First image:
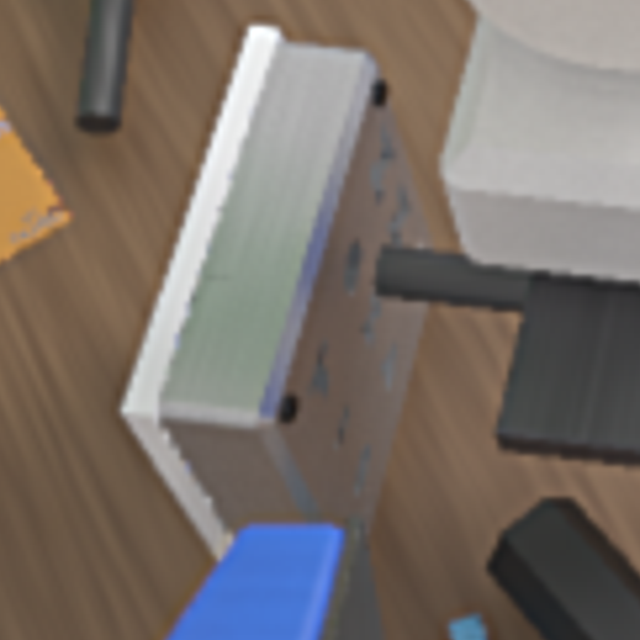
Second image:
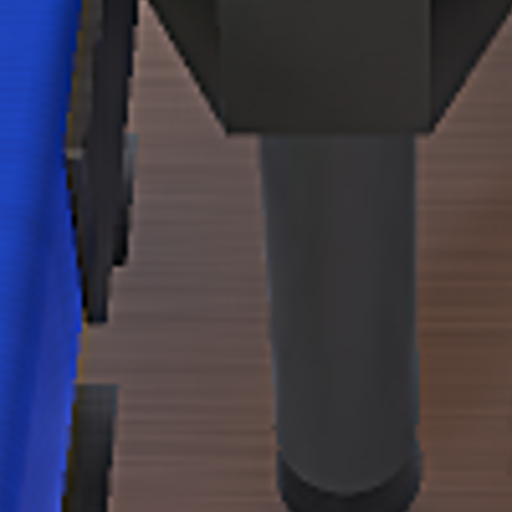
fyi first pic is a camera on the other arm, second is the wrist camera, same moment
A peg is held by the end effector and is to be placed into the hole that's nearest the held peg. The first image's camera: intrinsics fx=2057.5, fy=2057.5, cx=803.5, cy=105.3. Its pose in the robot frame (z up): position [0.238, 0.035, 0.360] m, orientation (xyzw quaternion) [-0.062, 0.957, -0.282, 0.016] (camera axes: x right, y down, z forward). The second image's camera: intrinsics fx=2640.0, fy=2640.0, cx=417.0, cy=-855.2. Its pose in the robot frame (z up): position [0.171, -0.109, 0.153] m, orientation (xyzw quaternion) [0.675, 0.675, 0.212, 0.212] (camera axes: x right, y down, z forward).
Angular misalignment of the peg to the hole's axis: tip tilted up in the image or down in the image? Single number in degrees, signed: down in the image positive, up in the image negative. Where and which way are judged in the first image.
0.1
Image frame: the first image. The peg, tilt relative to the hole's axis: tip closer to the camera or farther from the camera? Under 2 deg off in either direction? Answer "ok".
ok
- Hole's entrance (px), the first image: [352, 267]
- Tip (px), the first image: [381, 270]
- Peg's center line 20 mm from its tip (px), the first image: [503, 284]
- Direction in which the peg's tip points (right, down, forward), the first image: [-0.99, -0.11, 0.06]
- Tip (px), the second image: [346, 422]
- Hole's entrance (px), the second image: [348, 465]
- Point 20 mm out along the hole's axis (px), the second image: [343, 276]
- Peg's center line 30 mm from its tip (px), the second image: [337, 116]
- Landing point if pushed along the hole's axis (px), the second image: [348, 464]
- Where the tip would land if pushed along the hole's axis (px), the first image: [353, 267]
